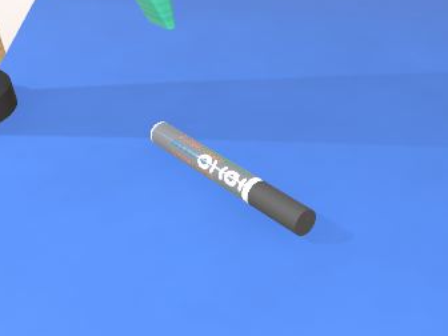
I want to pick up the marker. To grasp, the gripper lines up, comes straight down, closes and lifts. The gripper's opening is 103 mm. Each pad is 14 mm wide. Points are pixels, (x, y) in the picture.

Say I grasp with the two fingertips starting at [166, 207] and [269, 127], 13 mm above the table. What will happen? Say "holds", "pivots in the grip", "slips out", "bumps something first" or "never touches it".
slips out
